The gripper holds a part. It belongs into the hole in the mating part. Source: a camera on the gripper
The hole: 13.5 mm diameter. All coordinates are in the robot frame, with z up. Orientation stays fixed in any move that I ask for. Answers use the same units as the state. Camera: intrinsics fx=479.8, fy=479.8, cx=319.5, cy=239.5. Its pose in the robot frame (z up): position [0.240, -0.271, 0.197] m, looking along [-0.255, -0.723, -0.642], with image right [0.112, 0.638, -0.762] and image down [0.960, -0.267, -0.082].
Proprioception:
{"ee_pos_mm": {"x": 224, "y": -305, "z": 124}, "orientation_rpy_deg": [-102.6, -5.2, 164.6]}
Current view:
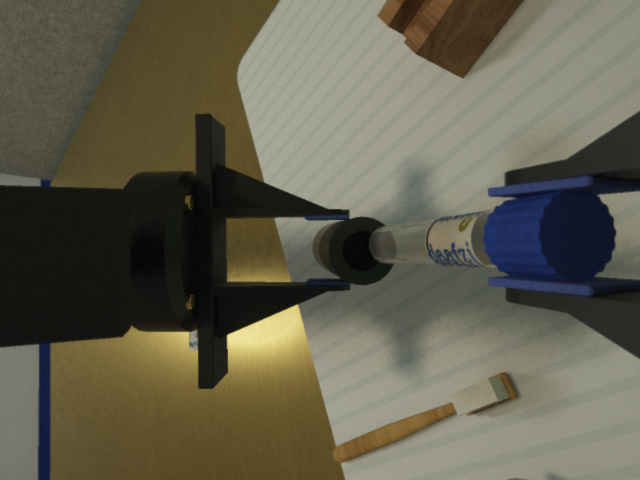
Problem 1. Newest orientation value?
[-102.6, -5.2, 164.6]
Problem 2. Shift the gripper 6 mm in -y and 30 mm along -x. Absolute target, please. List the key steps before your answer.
Now at {"x": 224, "y": -305, "z": 124}
Move by {"x": -30, "y": -6, "z": 0}
x: 224 - 30 = 194
y: -305 - 6 = -311
z: 124 + 0 = 124
=> {"x": 194, "y": -311, "z": 124}
